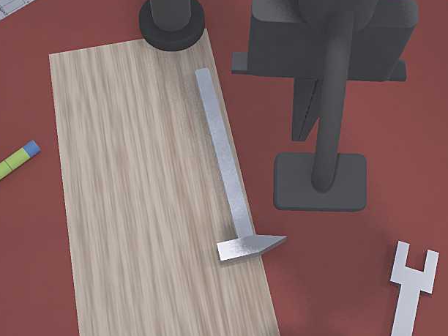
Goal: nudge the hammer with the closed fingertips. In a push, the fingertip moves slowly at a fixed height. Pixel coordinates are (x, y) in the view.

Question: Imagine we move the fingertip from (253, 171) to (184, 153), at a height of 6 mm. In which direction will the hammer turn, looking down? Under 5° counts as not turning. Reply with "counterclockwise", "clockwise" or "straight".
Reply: counterclockwise
